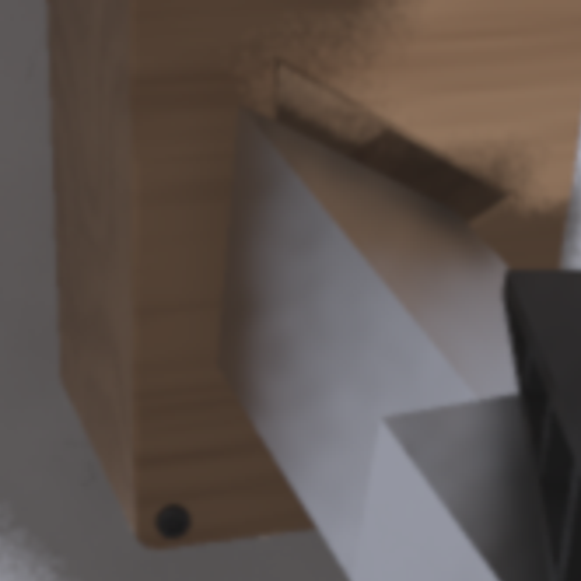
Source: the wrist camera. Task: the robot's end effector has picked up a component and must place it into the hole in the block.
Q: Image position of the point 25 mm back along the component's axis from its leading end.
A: (382, 331)
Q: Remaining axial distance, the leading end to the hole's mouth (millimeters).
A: 3.4 mm
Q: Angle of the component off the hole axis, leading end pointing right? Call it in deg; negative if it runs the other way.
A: -4
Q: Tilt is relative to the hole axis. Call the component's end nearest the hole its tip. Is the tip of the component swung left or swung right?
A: It's swung left.
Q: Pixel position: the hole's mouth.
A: (355, 211)
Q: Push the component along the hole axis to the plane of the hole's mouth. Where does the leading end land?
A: (293, 219)
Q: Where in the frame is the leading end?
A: (302, 227)
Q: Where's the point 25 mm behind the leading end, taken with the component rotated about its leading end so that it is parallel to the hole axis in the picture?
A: (372, 298)
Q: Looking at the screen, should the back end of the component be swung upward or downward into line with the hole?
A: upward
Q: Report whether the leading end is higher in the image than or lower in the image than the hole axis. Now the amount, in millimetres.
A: 0.2 mm lower
